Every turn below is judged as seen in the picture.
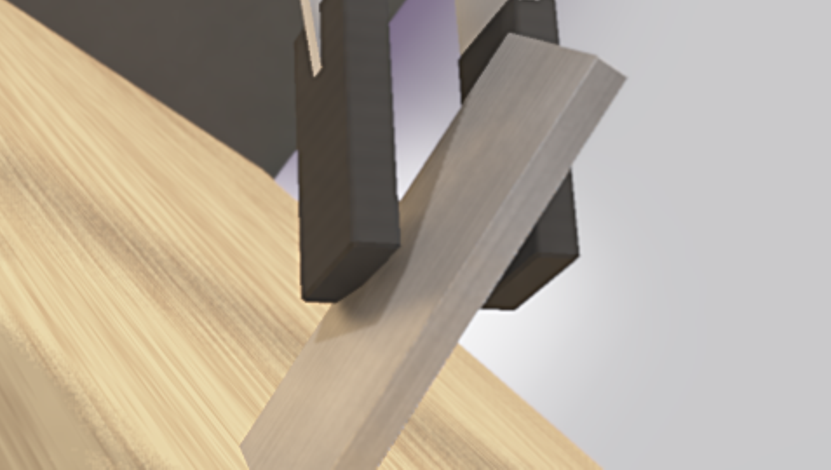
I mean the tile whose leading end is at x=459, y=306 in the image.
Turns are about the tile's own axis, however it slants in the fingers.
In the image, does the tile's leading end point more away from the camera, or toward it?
Toward

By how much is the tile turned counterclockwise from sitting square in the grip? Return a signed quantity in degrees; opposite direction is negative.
-27
